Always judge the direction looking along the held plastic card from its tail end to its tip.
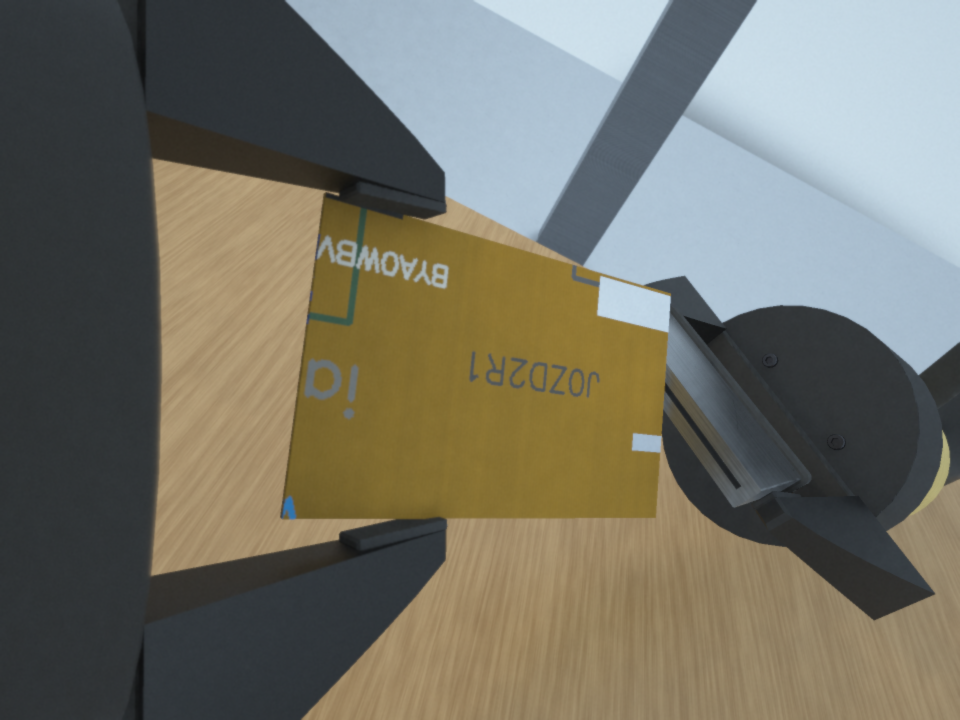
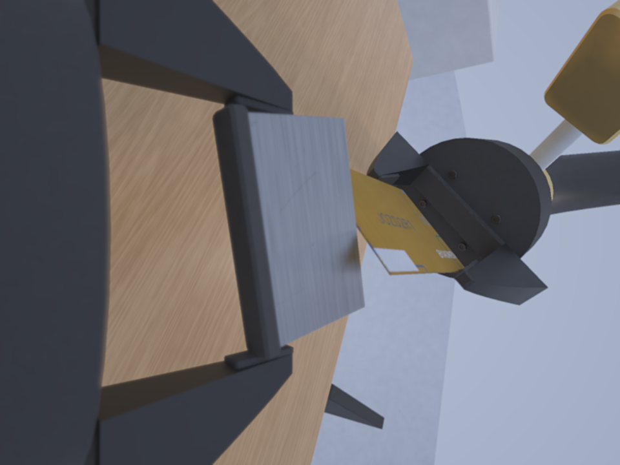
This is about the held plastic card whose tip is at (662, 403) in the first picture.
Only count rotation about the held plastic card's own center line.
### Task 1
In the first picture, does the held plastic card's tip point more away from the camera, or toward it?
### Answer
Away
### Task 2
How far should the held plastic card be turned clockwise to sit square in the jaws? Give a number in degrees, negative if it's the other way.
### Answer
1.6
